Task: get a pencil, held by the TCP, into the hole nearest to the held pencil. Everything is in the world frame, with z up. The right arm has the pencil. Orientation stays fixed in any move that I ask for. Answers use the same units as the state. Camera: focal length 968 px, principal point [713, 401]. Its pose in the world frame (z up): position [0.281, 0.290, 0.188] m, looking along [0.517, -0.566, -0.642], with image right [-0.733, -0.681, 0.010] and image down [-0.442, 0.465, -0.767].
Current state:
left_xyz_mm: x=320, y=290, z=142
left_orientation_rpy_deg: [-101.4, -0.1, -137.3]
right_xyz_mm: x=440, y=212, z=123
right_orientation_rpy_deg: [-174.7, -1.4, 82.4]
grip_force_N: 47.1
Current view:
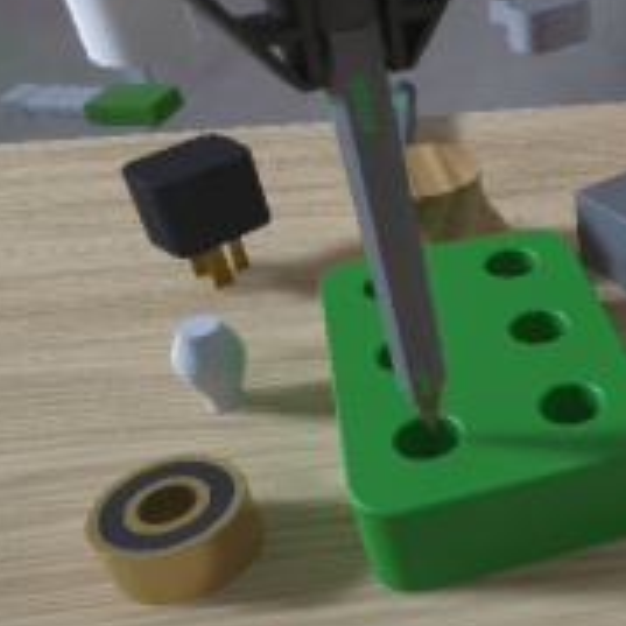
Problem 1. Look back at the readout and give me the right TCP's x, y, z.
x=440, y=212, z=123

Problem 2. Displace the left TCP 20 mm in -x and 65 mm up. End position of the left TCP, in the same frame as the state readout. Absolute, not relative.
x=300, y=290, z=207
